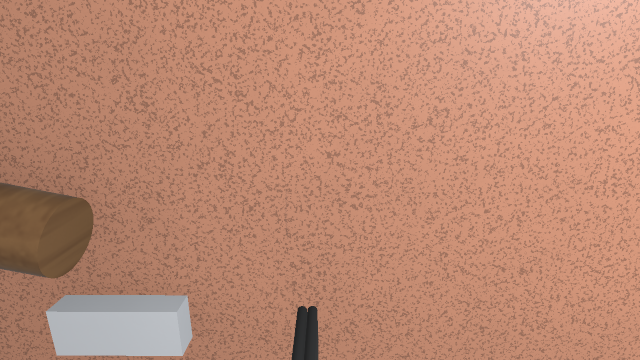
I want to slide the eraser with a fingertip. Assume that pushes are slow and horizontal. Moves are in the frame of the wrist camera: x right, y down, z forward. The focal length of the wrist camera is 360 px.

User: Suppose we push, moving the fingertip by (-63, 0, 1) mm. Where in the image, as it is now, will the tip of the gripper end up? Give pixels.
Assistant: (162, 327)

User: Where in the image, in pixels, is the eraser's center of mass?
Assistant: (122, 324)

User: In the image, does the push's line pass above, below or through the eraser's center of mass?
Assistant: Through it

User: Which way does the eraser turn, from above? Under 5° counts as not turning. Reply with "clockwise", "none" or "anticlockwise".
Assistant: none

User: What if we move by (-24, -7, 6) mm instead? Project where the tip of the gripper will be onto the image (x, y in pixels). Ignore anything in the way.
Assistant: (254, 306)

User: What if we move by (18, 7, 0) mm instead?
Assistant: (349, 345)
